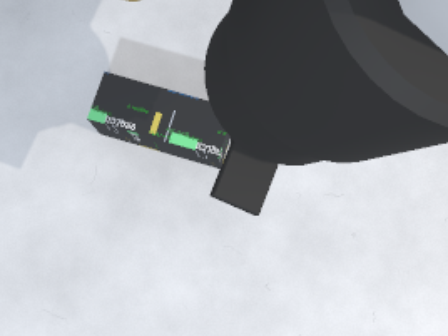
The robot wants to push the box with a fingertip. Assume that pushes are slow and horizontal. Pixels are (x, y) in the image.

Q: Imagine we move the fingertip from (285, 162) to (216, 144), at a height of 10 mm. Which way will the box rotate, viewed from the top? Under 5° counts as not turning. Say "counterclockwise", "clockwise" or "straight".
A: straight
